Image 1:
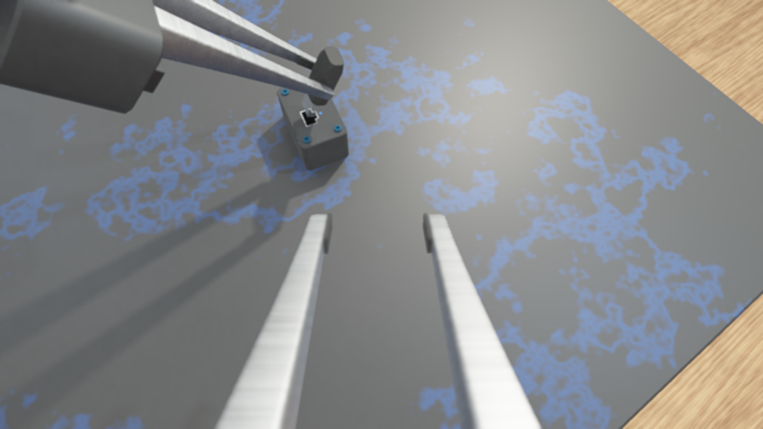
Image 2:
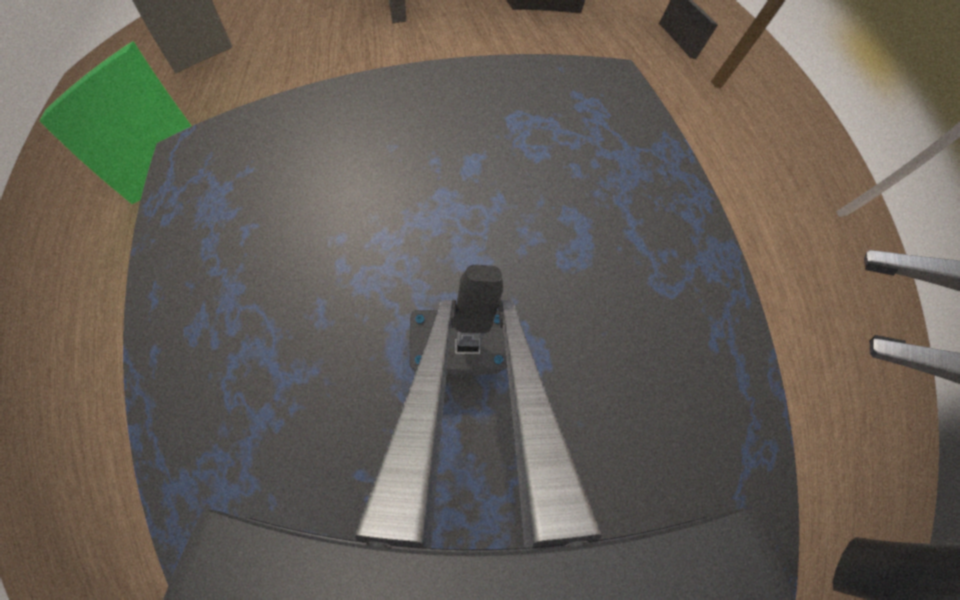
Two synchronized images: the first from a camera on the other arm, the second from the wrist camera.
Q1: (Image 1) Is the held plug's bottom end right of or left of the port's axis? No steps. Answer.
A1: Right
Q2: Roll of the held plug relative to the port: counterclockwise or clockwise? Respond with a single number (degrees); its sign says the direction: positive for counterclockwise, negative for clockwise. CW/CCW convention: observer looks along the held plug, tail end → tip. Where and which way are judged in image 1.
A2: 0
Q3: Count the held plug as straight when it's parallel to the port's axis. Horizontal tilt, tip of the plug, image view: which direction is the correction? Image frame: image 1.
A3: Right
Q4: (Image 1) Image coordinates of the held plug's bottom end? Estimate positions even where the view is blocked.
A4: (309, 109)
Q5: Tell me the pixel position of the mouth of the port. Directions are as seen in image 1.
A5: (308, 117)
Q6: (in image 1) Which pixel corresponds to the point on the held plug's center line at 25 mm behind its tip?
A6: (320, 84)
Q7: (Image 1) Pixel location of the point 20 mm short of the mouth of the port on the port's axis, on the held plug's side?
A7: (305, 99)
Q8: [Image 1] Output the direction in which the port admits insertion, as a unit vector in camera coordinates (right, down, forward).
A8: [-0.02, 0.41, 0.91]
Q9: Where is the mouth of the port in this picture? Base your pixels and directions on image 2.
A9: (467, 346)
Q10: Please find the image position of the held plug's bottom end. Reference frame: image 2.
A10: (468, 341)
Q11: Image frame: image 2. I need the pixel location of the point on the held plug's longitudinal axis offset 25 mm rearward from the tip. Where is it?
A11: (475, 311)
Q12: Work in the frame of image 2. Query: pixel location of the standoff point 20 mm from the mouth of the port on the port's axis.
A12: (469, 339)
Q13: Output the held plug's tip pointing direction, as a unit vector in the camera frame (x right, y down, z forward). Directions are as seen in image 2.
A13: [-0.15, 0.64, 0.76]
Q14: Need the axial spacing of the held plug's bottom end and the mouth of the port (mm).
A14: 8
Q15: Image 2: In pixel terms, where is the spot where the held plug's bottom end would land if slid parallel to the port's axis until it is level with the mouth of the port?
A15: (467, 343)
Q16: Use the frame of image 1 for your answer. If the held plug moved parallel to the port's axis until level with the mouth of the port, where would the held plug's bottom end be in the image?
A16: (310, 117)
